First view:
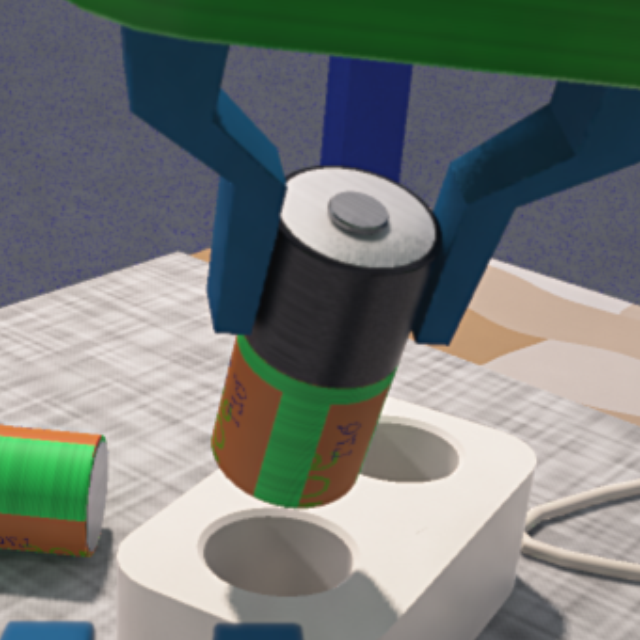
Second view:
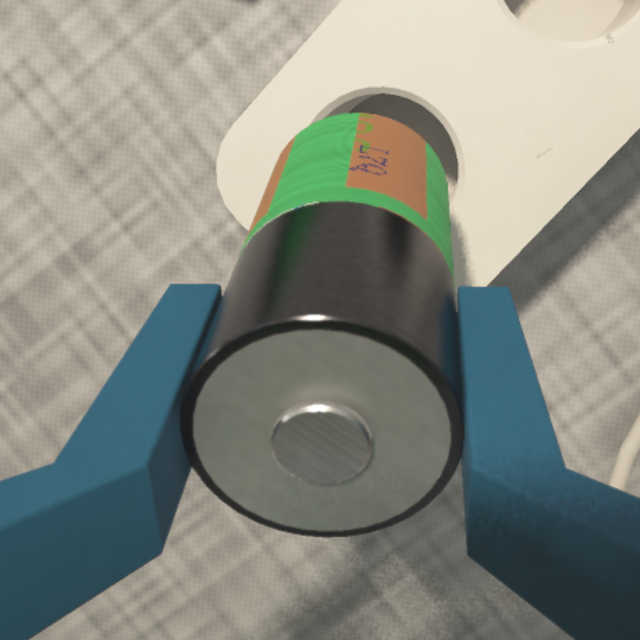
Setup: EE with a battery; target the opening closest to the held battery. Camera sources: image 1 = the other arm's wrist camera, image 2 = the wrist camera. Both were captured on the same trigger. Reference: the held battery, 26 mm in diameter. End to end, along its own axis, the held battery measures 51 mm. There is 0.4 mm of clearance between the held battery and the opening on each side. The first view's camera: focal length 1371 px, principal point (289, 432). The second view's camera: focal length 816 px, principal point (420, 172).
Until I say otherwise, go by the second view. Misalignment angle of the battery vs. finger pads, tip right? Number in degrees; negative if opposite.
0
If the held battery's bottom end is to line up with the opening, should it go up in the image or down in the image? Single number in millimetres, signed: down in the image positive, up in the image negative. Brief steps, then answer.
Tip at (359, 194), opening at (380, 172)
Gap along the axis ≈ 20.2 mm
Pushed straight in, it lands at (377, 178)
Its miss has a component of 6.2 px down in the image
Scale that way ≈ 5.81 px/mm
Offset = 6.2 / 5.81 = 1.1 mm
Final answer: -1.1
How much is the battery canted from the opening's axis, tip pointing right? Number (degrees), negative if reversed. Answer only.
-4
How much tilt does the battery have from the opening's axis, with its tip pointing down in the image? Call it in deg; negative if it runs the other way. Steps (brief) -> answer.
Tip at (359, 194)
50 mm back along its center line: (322, 437)
If it were straight, that would be at (274, 277)
The difference has a component of 169.6 px down in the image
At about 10.95 px/mm, that's 169.6 / 10.95 = 15.5 mm
Its tail end leans asin(15.5 / 50) = 18° that way, so its tip points up in the image
Final answer: -18
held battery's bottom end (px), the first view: (286, 452)
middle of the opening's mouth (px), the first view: (278, 549)
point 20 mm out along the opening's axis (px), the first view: (287, 450)
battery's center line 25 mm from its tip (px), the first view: (318, 343)
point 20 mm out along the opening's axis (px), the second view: (363, 187)
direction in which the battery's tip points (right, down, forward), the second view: [0.00, -0.42, 0.91]
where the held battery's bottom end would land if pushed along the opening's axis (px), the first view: (277, 553)
